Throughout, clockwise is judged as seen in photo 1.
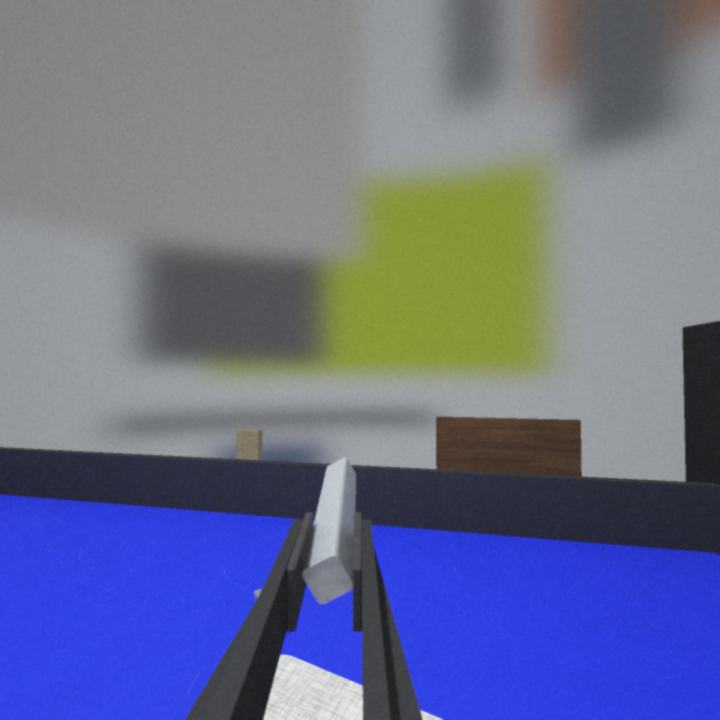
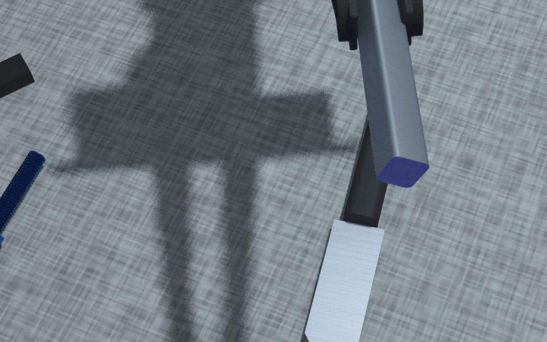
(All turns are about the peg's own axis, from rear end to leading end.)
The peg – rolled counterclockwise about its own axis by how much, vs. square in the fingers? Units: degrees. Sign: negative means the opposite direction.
29
